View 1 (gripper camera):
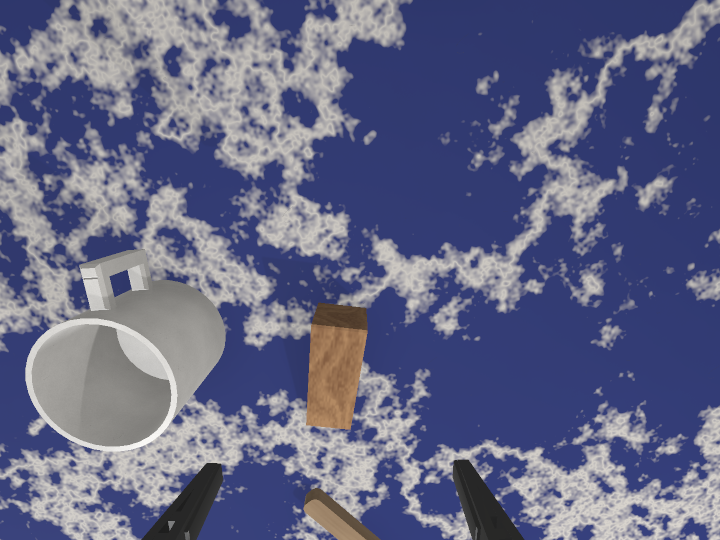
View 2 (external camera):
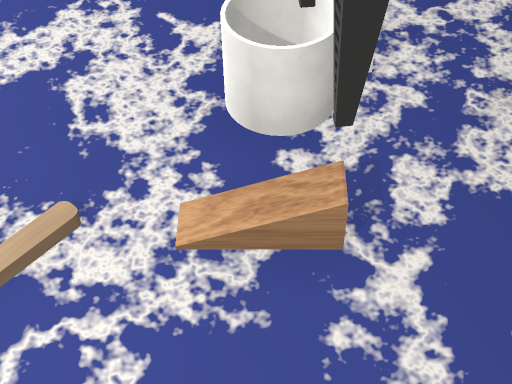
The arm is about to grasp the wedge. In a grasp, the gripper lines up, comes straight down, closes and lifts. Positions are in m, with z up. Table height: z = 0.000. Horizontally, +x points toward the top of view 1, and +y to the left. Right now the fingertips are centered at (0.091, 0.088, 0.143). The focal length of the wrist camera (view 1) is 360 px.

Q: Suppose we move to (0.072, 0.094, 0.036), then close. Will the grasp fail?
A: Yes.
